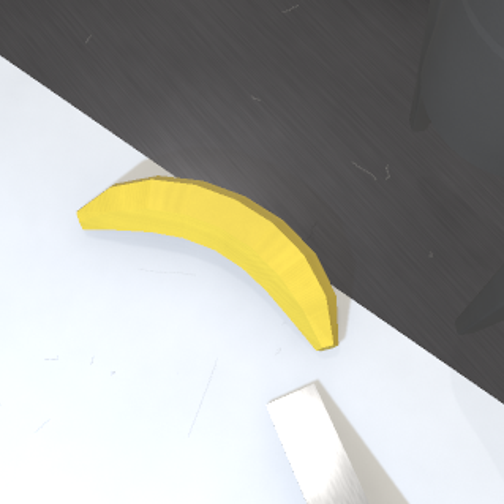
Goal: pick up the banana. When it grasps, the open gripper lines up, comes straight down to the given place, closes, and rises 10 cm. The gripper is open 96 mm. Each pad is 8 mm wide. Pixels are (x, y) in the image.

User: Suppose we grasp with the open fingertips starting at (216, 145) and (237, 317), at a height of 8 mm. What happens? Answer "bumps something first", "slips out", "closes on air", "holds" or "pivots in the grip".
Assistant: holds
